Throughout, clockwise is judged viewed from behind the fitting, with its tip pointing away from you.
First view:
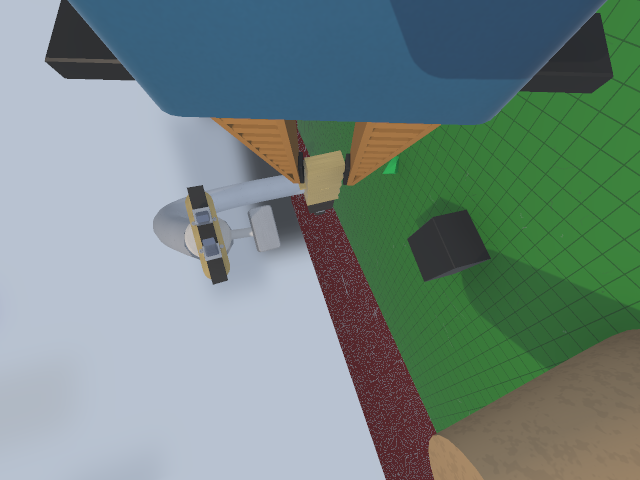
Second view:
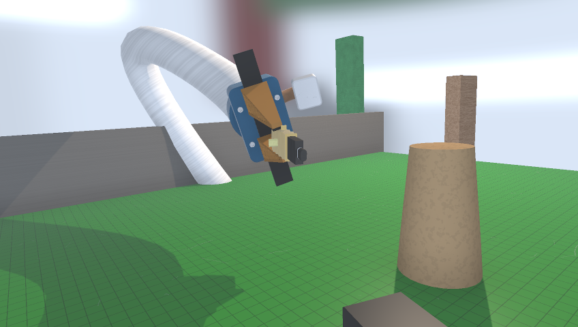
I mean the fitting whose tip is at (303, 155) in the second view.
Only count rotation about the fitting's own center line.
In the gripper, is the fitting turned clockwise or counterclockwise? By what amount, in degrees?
17 degrees counterclockwise
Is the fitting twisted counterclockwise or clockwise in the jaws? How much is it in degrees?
17 degrees counterclockwise
